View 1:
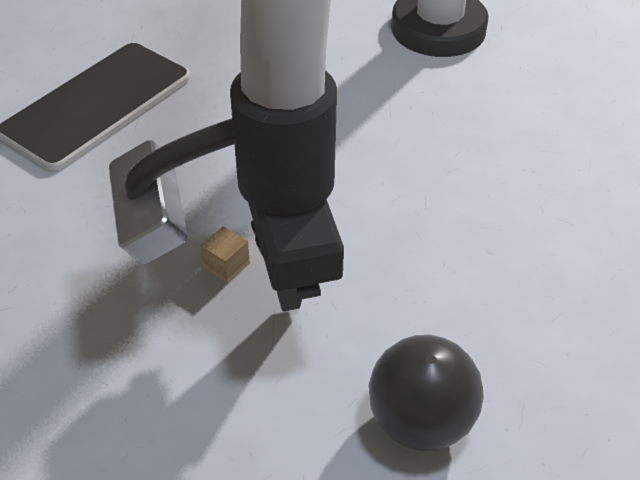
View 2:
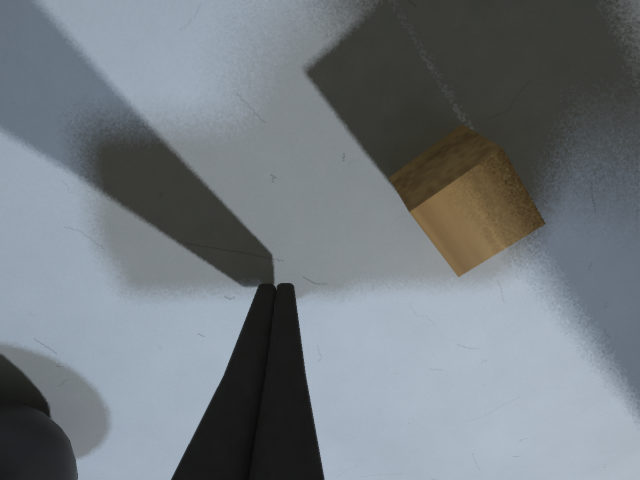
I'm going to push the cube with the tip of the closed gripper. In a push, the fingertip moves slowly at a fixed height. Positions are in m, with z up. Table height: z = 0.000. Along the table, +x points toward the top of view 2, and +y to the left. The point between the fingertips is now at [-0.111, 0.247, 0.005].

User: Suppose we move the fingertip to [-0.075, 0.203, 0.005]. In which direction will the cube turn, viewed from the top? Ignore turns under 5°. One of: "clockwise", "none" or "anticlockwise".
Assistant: clockwise

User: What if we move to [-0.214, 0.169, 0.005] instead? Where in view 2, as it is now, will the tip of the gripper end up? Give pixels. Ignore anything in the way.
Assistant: [461, 477]
